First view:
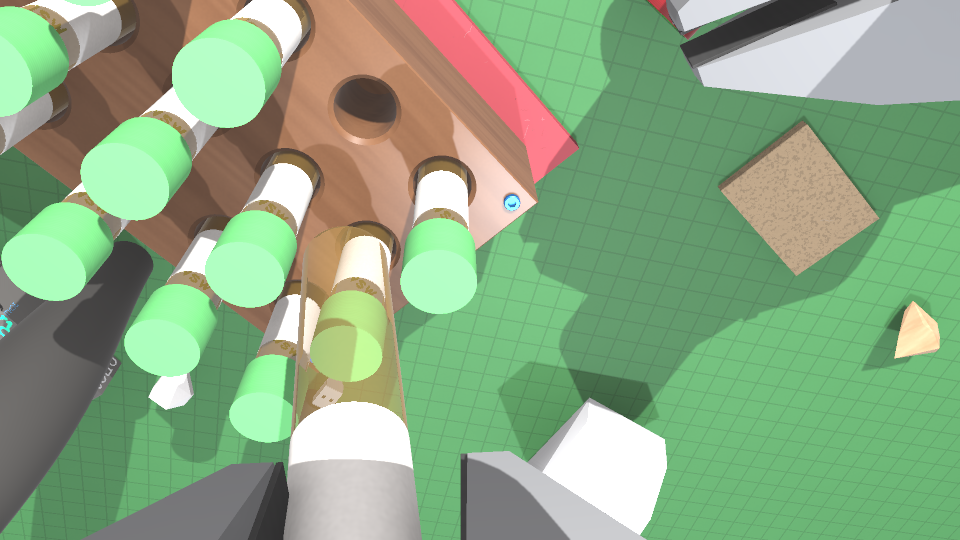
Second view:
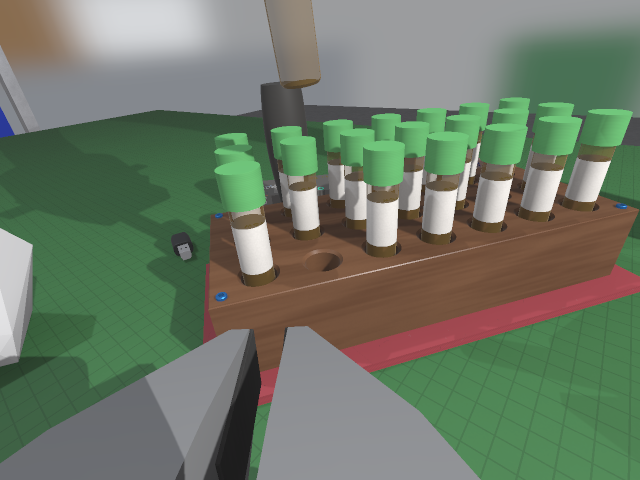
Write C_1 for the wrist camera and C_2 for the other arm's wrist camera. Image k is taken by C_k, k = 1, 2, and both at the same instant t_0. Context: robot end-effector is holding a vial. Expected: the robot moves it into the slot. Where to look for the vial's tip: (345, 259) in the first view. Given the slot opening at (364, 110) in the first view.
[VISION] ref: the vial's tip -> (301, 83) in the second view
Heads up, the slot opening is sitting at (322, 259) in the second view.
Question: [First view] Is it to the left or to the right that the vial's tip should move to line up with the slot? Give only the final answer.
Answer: Left

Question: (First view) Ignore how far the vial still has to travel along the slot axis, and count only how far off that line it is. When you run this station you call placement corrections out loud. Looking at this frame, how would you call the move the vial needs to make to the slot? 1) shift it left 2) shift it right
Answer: 1

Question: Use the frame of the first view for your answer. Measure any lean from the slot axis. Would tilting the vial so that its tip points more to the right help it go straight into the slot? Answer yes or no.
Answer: yes

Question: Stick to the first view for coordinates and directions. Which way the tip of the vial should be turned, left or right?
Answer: It should be turned to the right.
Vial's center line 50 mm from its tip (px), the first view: (351, 484)
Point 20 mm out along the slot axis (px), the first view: (355, 138)
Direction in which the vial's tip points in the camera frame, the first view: [-0.17, -0.53, 0.83]
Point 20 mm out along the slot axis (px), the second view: (319, 222)
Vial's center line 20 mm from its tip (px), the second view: (290, 14)
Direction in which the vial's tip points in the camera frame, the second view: [0.14, 0.79, 0.60]
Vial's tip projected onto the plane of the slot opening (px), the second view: (317, 265)
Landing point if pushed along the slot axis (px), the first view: (383, 111)

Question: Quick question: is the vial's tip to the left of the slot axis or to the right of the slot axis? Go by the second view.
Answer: Left
